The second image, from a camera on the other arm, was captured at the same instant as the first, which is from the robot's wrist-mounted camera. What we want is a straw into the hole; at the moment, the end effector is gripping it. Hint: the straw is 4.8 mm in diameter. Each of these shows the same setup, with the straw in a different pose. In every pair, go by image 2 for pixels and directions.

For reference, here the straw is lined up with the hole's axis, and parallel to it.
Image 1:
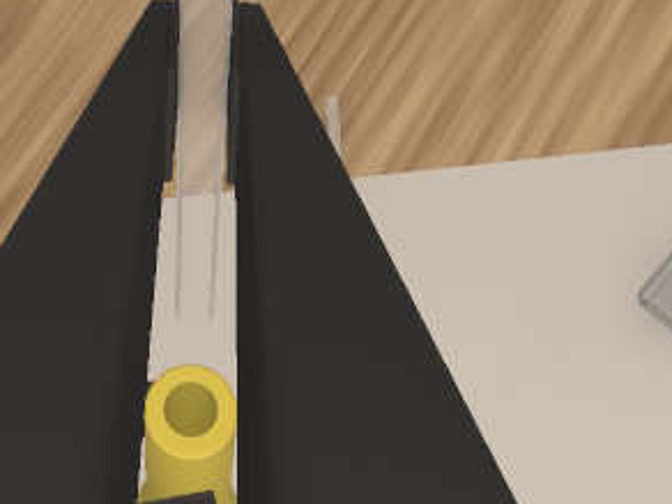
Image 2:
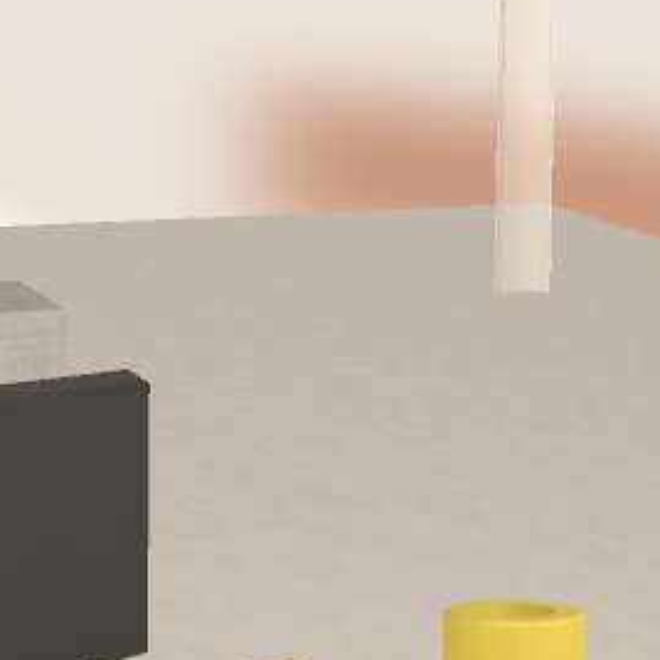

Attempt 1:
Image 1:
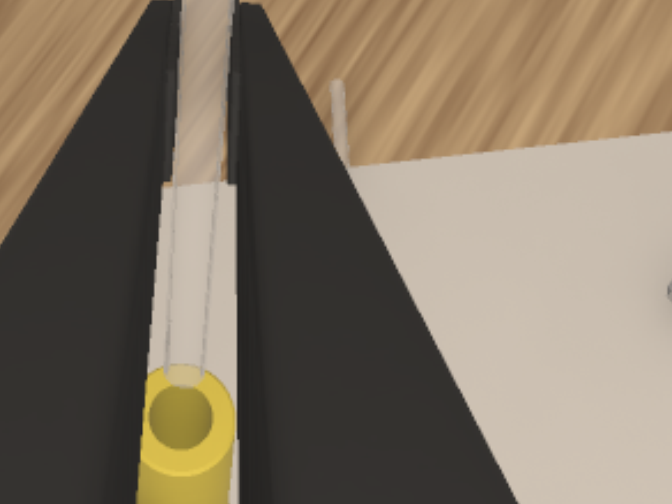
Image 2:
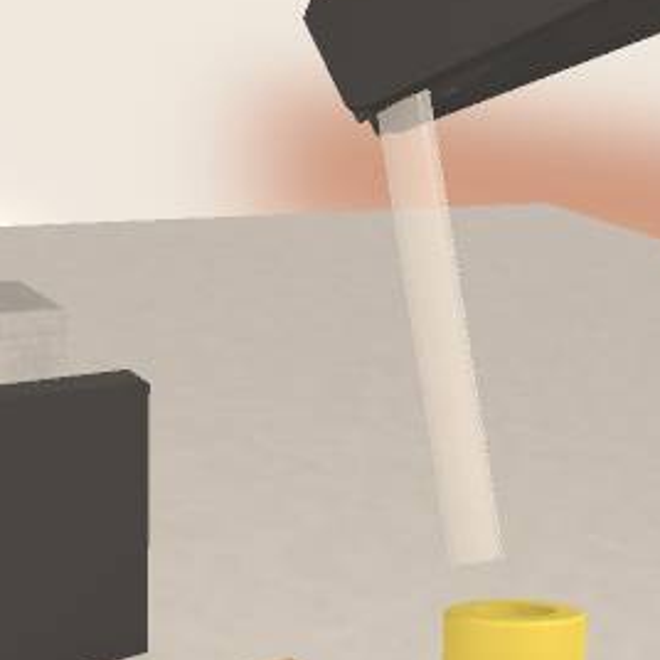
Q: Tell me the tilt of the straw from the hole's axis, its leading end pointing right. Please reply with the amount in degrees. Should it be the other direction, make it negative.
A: 10
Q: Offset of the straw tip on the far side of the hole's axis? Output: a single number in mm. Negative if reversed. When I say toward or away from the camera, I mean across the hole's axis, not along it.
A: 1
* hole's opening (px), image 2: (514, 610)
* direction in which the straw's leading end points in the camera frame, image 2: [0.16, 0.99, 0.05]
